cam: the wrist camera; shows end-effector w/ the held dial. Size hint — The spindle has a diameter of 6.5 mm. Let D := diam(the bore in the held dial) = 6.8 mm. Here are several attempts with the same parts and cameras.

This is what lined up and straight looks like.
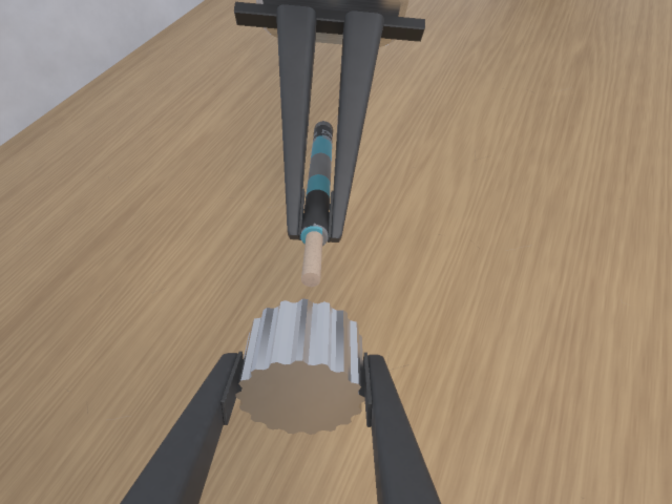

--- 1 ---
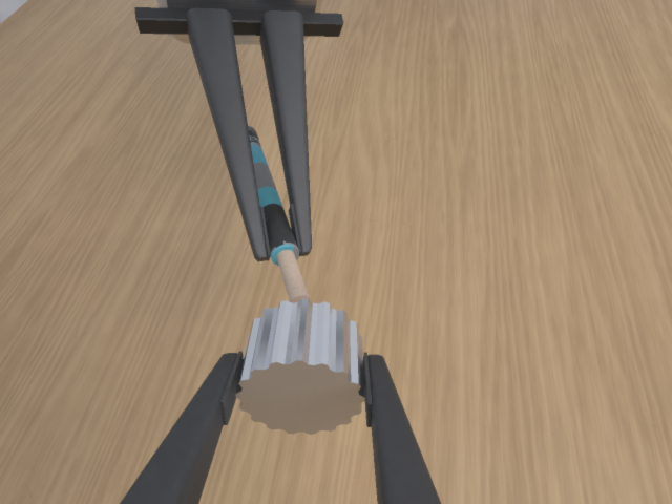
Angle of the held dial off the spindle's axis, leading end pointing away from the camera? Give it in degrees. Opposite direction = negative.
5
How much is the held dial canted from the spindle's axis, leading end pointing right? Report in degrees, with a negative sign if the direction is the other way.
17
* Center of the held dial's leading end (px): [305, 339]
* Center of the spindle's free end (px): [300, 302]
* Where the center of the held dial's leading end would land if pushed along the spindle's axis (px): [293, 298]

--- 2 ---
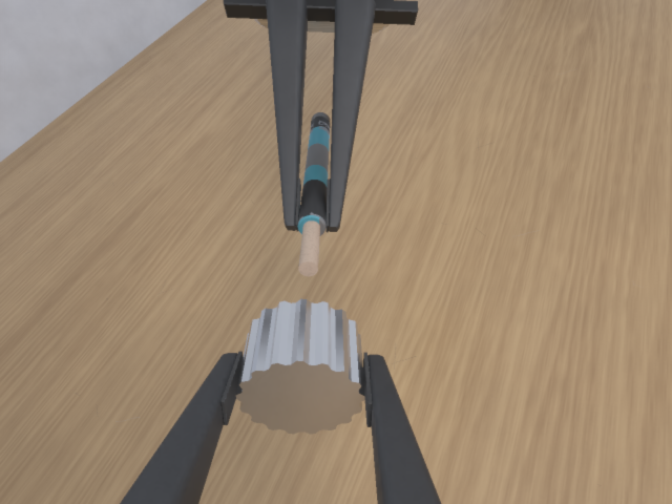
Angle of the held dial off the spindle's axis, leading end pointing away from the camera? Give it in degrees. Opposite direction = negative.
0
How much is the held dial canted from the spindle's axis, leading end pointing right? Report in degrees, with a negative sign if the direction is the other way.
-1
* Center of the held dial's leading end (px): [304, 339]
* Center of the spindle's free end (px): [308, 269]
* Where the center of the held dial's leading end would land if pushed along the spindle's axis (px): [309, 279]

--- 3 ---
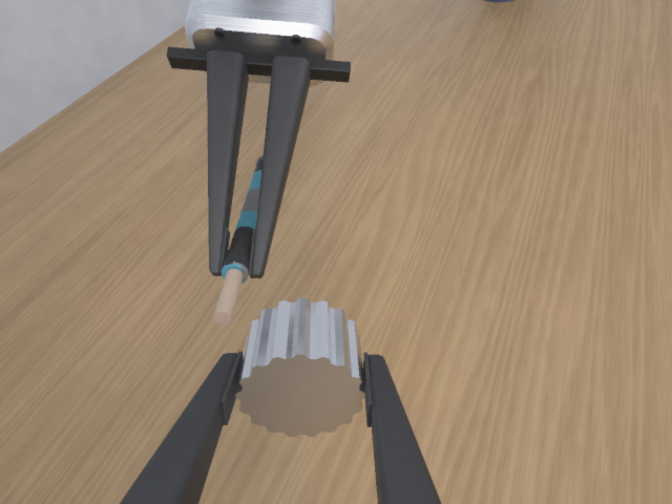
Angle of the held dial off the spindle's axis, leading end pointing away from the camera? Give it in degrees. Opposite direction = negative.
2
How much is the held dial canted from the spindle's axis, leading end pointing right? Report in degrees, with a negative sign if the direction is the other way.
-1
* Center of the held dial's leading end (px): [303, 341]
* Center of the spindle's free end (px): [222, 318]
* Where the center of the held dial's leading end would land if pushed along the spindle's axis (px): [307, 290]

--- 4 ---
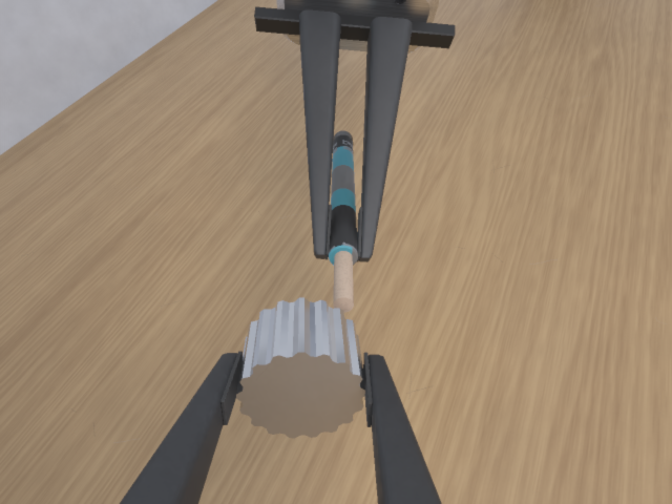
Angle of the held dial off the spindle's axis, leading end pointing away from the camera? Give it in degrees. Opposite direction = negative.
5
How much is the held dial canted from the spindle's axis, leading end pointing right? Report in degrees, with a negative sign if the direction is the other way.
-4
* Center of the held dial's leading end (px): [302, 341]
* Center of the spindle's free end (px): [343, 305]
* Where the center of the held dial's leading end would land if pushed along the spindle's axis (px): [305, 309]

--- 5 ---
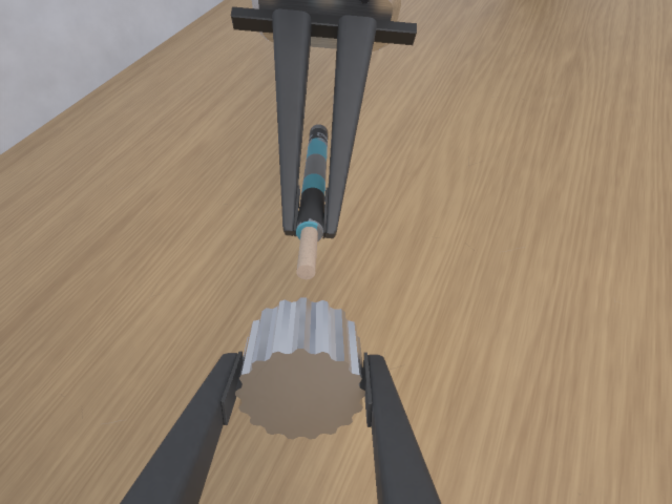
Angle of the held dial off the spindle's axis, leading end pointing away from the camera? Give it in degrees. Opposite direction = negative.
7
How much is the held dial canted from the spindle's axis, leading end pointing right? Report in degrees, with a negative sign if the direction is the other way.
-1
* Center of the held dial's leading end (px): [304, 342]
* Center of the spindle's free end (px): [305, 272]
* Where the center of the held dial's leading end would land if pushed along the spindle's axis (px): [309, 279]

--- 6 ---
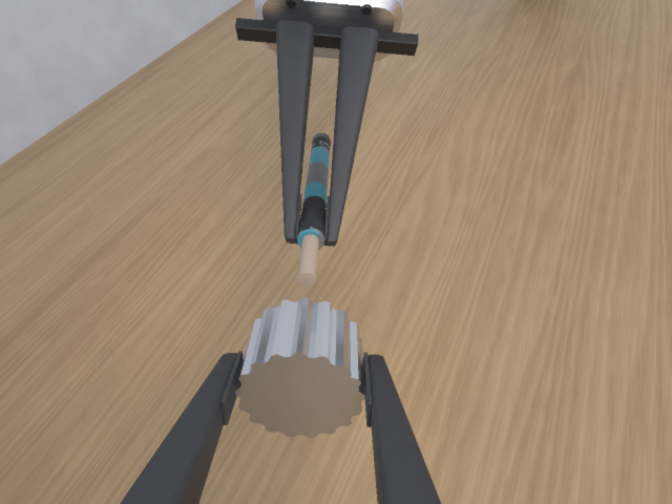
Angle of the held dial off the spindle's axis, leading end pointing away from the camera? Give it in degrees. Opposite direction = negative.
3
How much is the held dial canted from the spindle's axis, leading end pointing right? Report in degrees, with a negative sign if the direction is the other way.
0
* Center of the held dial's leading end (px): [306, 341]
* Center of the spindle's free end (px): [306, 279]
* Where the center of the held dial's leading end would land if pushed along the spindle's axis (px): [311, 279]

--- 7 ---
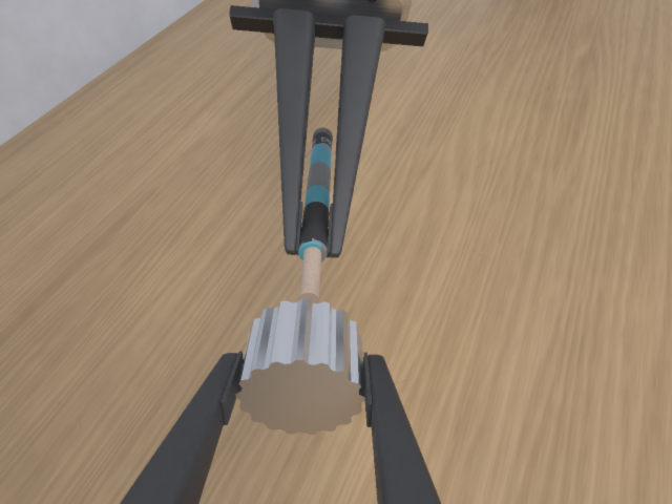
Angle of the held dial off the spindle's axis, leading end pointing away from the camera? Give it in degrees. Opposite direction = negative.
0
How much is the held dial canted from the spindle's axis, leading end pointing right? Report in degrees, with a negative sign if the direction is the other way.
0
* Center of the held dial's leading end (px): [305, 339]
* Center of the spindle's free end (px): [308, 300]
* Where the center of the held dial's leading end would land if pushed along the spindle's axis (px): [308, 300]
